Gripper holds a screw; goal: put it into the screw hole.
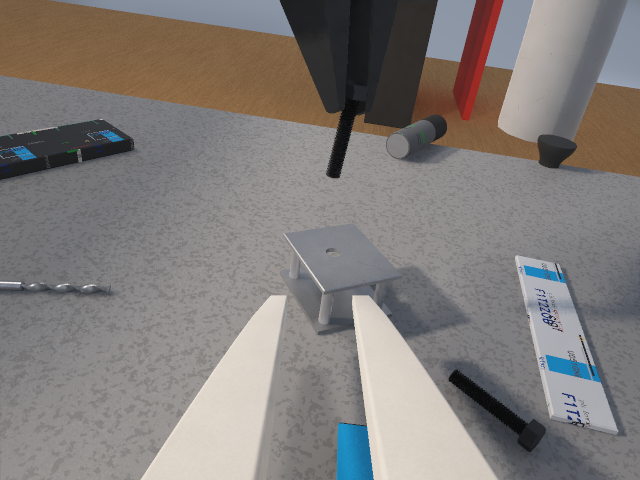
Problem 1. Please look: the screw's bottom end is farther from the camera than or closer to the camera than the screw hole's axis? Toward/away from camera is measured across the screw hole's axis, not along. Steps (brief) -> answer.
Leading end at (332, 175), screw hole at (333, 252)
Gap along the axis ≈ 39.3 mm
Pushed straight in, it lands at (321, 256)
Its miss has a component of 5.7 px closer to the camera
Scale that way ≈ 1.25 px/mm
Offset = 5.7 / 1.25 = 4.6 mm
=> closer
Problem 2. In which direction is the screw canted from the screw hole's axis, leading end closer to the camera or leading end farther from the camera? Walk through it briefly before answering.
Leading end at (332, 175)
30 mm back along its center line: (351, 101)
If it were straight, that would be at (343, 102)
The difference has a component of 2.7 px farther from the camera
At about 0.8 px/mm, that's 2.7 / 0.8 = 3.4 mm
Its back end leans asin(3.4 / 30) = 7° that way, so its leading end points closer to the camera
=> closer
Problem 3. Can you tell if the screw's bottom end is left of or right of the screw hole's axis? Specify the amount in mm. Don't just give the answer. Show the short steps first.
Leading end at (332, 175), screw hole at (333, 252)
Gap along the axis ≈ 39.3 mm
Pushed straight in, it lands at (321, 256)
Its miss has a component of 11.6 px left
Scale that way ≈ 2.24 px/mm
Offset = 11.6 / 2.24 = 5.2 mm
=> left, 5.2 mm
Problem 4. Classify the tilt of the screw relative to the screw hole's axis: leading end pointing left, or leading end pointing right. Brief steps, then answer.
Leading end at (332, 175)
30 mm back along its center line: (351, 101)
If it were straight, that would be at (343, 102)
The difference has a component of 8.1 px right
At about 2.7 px/mm, that's 8.1 / 2.7 = 3.0 mm
Its back end leans asin(3.0 / 30) = 6° that way, so its leading end points left
=> left
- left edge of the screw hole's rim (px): (325, 251)
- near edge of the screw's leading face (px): (332, 178)
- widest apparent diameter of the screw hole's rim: 16 px
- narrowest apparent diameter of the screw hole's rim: 9 px
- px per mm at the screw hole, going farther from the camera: 1.2
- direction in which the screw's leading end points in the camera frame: [-0.22, 0.87, 0.44]
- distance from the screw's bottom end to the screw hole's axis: 6.9 mm
